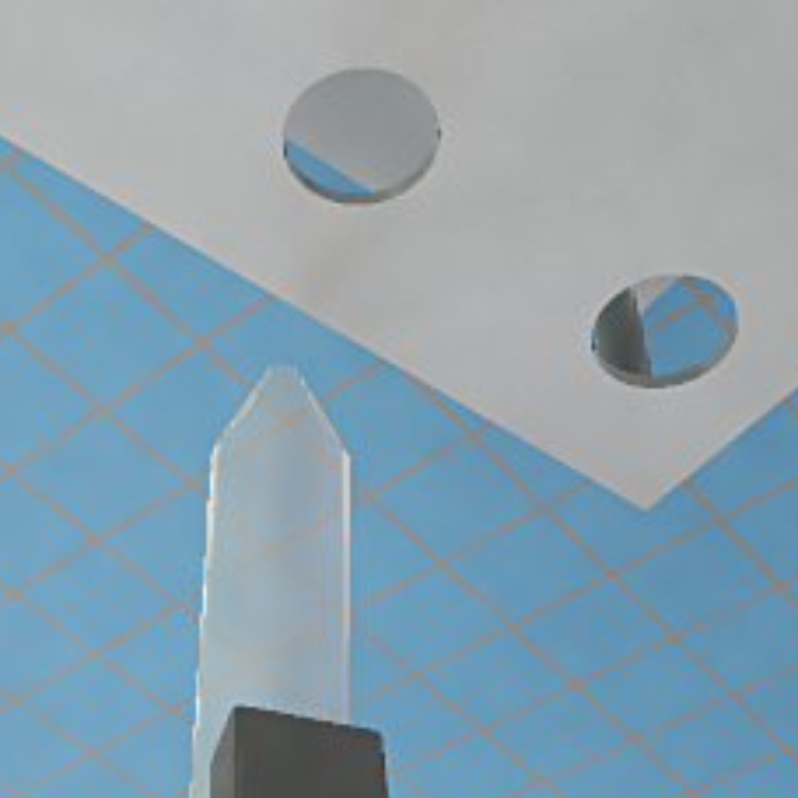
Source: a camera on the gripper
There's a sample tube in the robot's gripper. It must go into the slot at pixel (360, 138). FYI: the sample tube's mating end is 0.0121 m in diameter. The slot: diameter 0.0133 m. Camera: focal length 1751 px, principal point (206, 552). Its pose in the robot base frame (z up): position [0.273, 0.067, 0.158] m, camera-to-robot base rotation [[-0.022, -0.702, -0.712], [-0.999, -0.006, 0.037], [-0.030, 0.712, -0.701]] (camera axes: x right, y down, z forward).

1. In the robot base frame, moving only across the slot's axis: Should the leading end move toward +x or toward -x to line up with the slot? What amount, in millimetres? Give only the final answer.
+x, 22.8 mm
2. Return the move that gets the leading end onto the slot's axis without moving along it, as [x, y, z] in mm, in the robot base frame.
[22.8, -6.4, 0.0]
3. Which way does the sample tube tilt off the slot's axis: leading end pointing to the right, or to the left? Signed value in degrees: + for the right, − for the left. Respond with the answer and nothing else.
1
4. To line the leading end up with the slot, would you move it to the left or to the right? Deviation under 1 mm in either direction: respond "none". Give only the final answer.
right
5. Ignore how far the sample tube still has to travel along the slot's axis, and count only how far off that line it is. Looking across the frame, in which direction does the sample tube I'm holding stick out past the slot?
To the left.
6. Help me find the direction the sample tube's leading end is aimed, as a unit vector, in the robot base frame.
[0.10, -0.02, -0.99]
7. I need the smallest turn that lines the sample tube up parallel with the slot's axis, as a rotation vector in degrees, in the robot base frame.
[1, 6, 0]
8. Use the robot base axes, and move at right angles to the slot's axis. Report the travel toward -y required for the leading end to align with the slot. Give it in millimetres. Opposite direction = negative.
6.4
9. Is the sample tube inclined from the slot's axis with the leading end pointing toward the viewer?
yes
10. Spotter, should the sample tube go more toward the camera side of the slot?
Yes
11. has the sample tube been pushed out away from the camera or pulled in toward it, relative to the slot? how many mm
pushed out away from the camera, 22.5 mm
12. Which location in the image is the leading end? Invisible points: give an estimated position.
(282, 375)
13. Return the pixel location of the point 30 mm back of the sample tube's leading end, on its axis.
(274, 638)
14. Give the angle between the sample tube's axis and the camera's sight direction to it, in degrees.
45°
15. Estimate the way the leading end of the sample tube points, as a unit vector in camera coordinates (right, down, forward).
[0.05, -0.78, 0.63]
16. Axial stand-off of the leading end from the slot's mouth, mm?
3.5 mm
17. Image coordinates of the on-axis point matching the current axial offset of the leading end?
(362, 162)
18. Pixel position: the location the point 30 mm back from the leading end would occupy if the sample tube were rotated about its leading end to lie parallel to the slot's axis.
(282, 615)
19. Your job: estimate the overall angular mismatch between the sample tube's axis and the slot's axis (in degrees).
6°
